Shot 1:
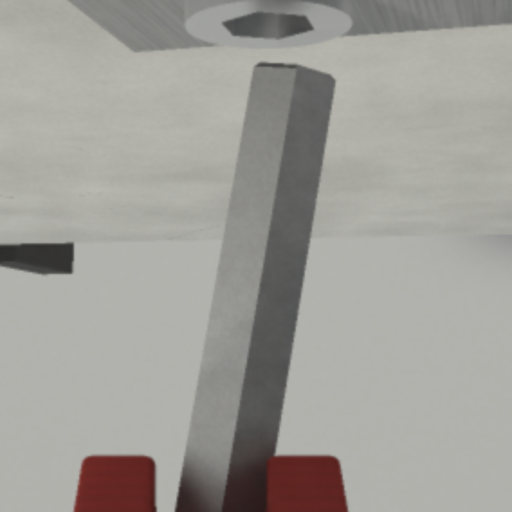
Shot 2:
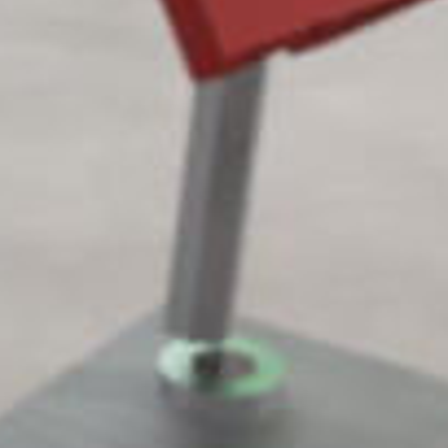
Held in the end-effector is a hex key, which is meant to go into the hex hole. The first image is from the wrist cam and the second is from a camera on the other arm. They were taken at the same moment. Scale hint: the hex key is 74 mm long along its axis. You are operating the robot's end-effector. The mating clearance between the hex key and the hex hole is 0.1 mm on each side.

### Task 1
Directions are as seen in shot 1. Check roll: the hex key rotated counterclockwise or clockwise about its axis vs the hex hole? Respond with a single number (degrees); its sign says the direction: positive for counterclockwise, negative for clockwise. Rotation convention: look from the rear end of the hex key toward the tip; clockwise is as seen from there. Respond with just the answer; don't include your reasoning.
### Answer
-15
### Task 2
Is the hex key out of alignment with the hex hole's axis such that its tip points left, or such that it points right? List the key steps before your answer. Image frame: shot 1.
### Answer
Tip at (294, 72)
30 mm back along its center line: (232, 432)
If it were straight, that would be at (301, 441)
The difference has a component of 68.8 px left
At about 12.59 px/mm, that's 68.8 / 12.59 = 5.5 mm
Its rear end leans asin(5.5 / 30) = 11° that way, so its tip points right
Final answer: Right
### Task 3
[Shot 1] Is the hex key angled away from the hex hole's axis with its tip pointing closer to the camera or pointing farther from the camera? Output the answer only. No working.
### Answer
Closer
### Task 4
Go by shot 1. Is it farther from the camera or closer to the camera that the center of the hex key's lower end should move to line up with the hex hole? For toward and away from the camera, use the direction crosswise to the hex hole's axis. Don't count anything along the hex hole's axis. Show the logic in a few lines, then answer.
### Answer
Shot 1: tip at (294, 72), hex hole at (268, 26)
Shot 2: tip at (197, 335), hex hole at (223, 364)
Let g be the gap along the axis, d the offset away from shot 1's camera, and s the offset to the right in shot 1
s ≈ 2.1 mm
In shot 1 it looks 4.0 mm out along the axis: 0.96 g + 0.29 d = 4.0
In shot 2 it looks -3.0 mm across the axis (right is positive): -0.77 d - 0.64 s = -3.0
Solving: g = 3.5 mm, d = 2.2 mm
Final answer: Closer
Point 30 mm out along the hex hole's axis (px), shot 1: (273, 395)
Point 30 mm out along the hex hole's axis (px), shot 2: (234, 117)
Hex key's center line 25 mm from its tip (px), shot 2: (225, 120)
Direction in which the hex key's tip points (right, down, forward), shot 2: [-0.09, 0.98, 0.17]
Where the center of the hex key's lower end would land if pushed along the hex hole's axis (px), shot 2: (196, 363)
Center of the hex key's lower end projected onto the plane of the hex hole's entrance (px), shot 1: (293, 32)
